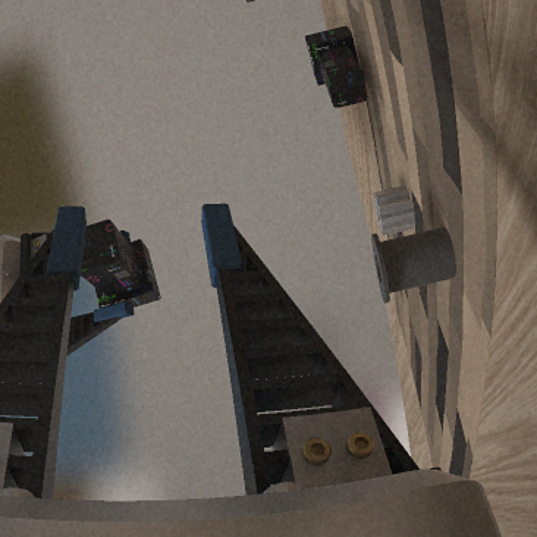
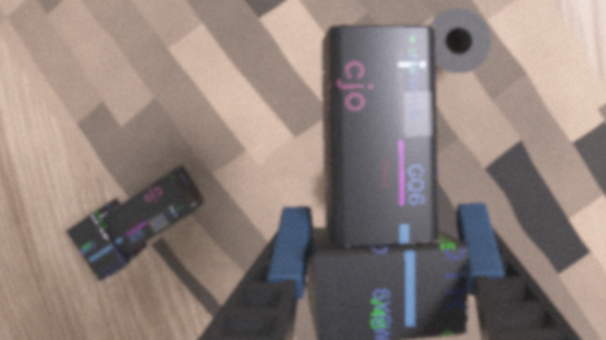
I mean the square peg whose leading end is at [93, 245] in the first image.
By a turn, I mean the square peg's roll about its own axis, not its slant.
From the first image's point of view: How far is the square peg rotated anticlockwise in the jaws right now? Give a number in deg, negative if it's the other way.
+11
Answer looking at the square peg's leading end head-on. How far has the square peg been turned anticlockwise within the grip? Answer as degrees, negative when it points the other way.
+11
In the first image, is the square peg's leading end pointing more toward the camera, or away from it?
toward
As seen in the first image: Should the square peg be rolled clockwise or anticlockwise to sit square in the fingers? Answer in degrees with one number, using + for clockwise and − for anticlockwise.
+11
